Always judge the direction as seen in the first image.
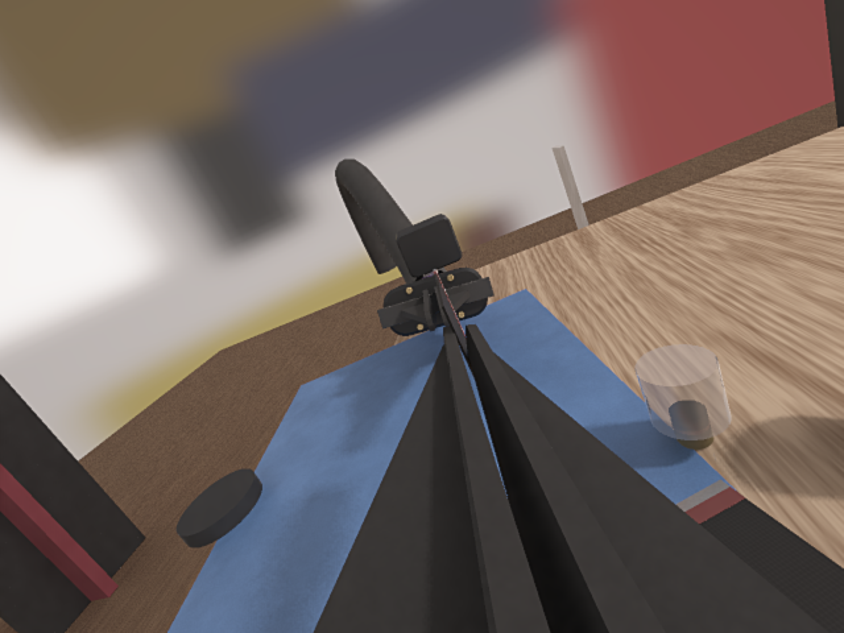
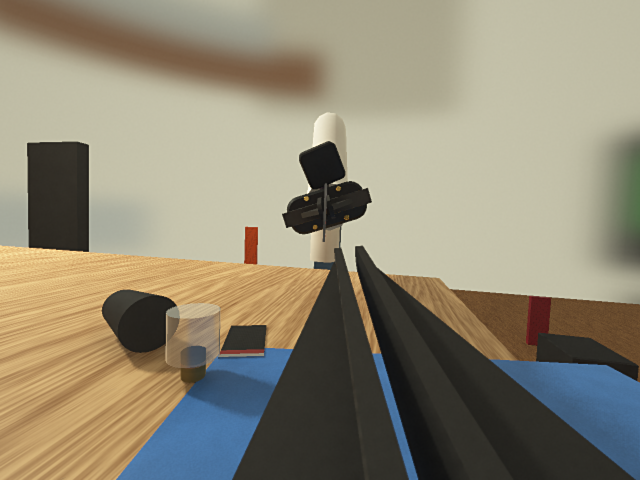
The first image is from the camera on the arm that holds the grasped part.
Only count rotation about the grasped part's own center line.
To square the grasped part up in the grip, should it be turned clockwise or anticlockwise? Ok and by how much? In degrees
clockwise, 18.9 degrees
